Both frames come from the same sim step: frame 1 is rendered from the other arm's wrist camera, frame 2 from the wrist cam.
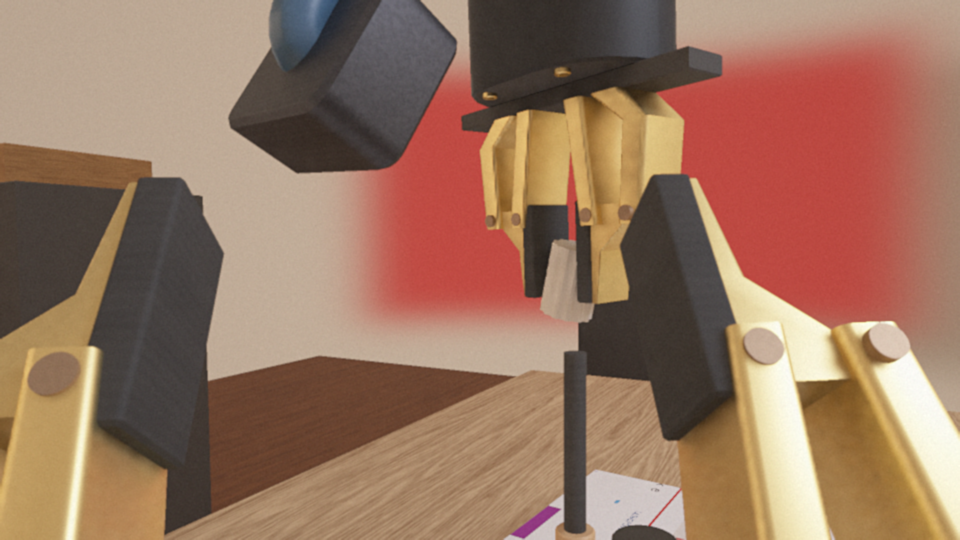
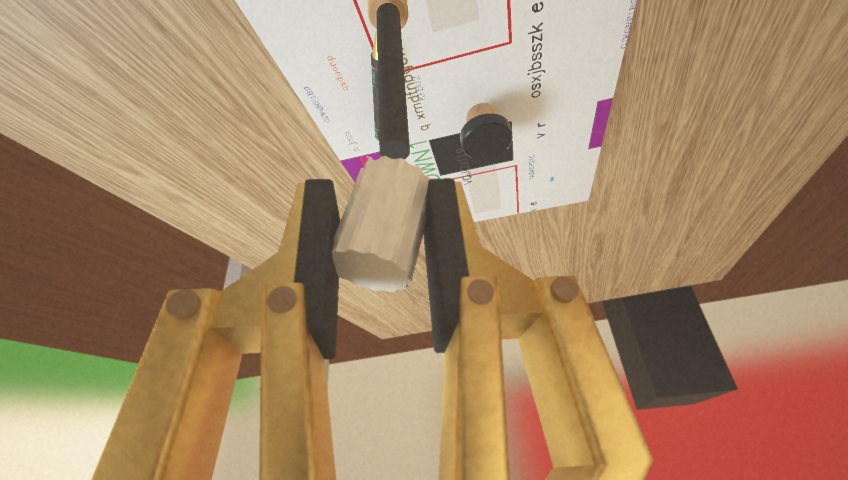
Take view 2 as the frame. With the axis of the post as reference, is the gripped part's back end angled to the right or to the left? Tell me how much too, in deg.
Left, 16°
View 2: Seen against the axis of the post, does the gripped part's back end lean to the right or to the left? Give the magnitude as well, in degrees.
Left, 16°
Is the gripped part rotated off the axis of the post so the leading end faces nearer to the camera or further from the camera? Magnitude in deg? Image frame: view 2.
Further, 1°
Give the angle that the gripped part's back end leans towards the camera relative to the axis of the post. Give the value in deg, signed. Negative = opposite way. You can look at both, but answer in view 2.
+1
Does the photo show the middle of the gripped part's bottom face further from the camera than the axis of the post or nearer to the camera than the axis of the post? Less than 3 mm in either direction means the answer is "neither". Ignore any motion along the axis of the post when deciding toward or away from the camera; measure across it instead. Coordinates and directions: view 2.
Nearer
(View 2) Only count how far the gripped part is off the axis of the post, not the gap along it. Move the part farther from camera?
Yes
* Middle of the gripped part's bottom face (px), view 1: [565, 312]
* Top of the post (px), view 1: [574, 352]
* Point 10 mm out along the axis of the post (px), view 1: [574, 323]
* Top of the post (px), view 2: [394, 151]
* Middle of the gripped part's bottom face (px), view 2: [396, 183]
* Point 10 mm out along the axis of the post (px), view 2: [396, 182]
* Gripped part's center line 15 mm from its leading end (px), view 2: [379, 237]
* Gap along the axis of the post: 14.1 mm
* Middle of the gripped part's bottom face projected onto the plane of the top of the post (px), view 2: [394, 138]
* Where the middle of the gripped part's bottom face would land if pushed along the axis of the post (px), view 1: [565, 354]
